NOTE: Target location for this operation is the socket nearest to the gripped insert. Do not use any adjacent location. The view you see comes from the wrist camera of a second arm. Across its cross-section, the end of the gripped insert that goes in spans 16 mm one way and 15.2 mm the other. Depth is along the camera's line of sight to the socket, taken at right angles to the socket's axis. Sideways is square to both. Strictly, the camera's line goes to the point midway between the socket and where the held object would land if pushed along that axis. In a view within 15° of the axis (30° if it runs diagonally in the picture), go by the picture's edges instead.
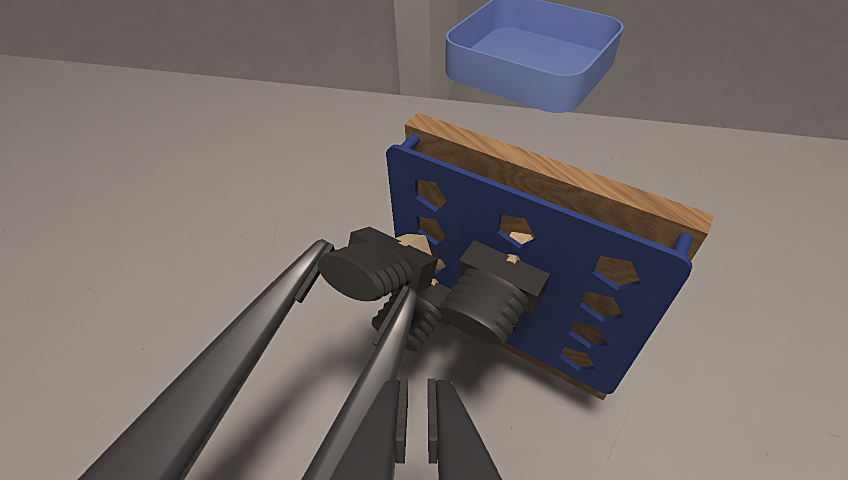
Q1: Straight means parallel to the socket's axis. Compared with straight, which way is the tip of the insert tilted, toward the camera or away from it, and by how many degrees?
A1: Away from the camera, 27°

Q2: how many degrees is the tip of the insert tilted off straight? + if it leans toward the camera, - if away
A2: -27°

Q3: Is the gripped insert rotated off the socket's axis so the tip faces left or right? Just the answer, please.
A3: right

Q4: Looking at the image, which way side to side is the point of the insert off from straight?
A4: Right

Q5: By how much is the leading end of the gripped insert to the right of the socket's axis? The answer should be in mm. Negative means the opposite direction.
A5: 0.8

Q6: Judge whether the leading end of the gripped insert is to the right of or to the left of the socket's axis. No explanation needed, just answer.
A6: right

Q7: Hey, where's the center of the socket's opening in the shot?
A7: x=430, y=230

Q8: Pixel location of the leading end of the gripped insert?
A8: x=417, y=247

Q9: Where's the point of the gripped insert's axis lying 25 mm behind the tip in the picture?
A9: x=388, y=260

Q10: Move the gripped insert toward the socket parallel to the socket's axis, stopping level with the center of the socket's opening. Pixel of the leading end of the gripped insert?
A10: x=431, y=231

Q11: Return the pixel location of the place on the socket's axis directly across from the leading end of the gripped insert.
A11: x=416, y=246
